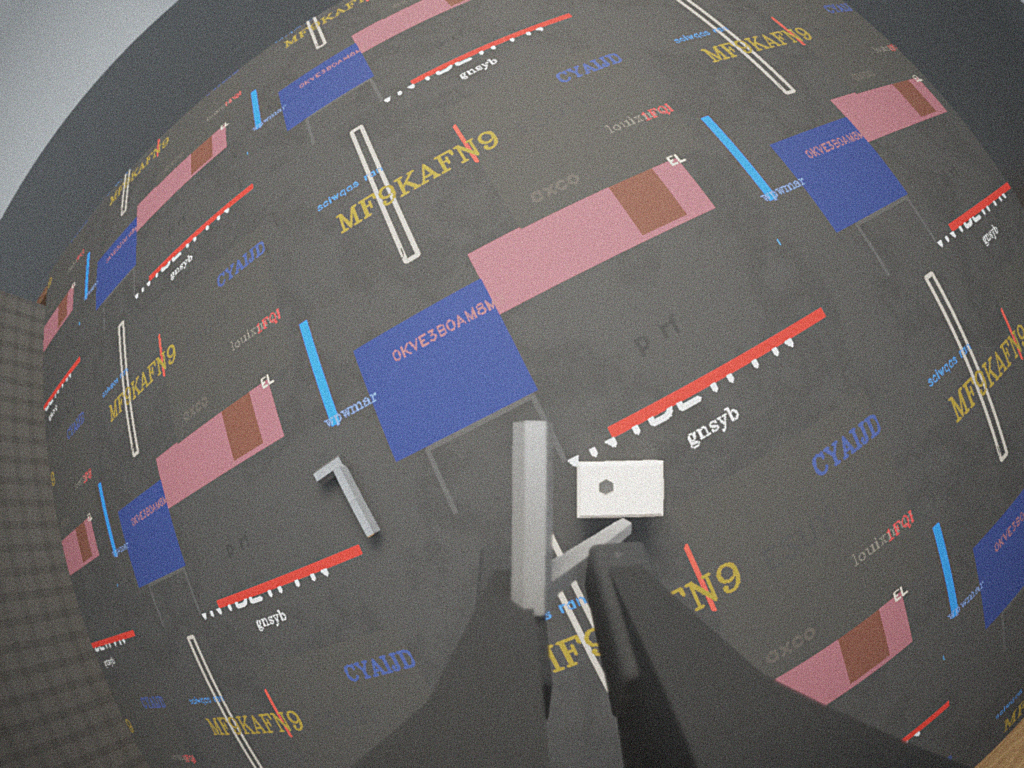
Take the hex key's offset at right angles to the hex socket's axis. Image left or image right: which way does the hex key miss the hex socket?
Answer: Image right

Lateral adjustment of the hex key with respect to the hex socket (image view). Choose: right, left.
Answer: Left

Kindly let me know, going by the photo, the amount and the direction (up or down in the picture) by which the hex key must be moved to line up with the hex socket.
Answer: Up, 8.1 mm

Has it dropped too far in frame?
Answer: Yes

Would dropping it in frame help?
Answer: No

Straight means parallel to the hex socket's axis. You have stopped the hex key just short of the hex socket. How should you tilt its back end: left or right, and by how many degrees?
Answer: Right, 14°

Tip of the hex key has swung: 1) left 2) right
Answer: 2

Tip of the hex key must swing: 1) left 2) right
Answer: 1
